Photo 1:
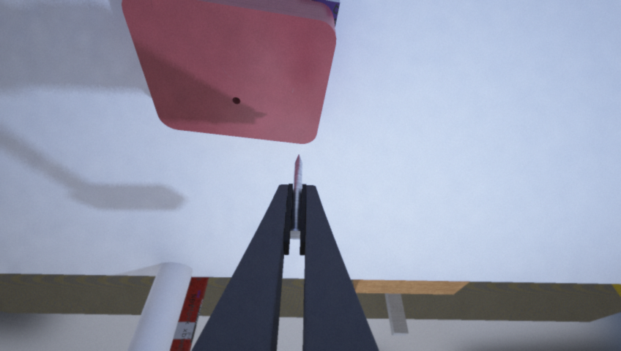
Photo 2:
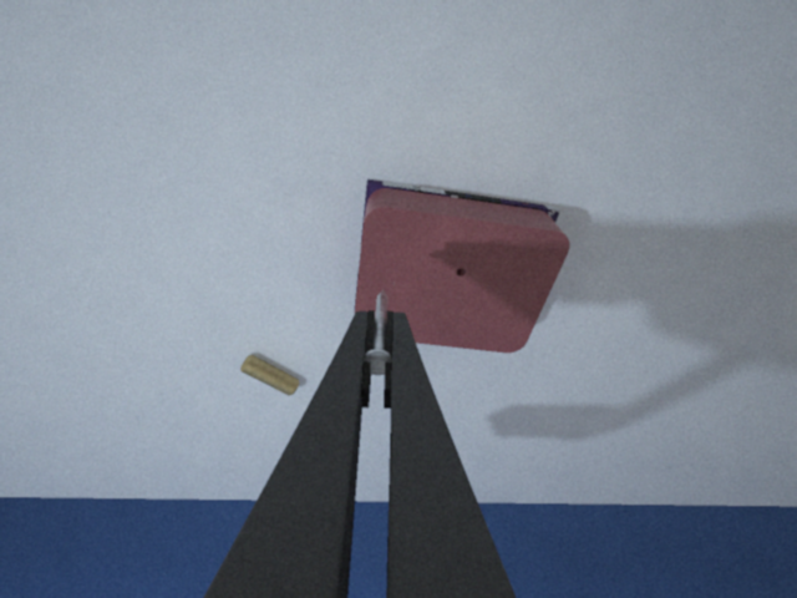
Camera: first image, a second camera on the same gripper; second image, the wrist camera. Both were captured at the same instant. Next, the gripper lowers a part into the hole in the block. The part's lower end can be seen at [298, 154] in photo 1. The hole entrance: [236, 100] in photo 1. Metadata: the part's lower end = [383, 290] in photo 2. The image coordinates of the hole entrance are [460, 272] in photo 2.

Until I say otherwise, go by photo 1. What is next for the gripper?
Swing the part's back end 5 degrees toward the viewer, pivoting on its tip. Move the part 44.2 mm to the left and 1.3 mm toward the viewer. Then slide it straight in.
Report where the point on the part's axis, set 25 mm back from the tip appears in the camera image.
[297, 189]
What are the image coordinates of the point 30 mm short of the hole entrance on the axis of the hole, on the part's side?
[226, 129]
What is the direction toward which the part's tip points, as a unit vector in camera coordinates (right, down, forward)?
[0.01, -0.81, 0.59]
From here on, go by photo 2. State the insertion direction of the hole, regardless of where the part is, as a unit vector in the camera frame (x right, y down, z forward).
[0.00, -0.57, 0.82]
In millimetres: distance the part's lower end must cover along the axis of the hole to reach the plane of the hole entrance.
37.5 mm
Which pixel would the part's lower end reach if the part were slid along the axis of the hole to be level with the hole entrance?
[385, 252]
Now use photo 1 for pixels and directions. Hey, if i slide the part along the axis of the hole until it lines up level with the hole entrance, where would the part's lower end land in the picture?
[300, 116]
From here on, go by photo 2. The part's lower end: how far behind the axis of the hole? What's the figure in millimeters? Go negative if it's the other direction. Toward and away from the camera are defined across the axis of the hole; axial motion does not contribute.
-18.4
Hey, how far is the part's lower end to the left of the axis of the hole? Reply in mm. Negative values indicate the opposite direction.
+40.2
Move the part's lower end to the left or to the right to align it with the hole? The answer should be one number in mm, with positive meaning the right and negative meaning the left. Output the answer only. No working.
+40.2
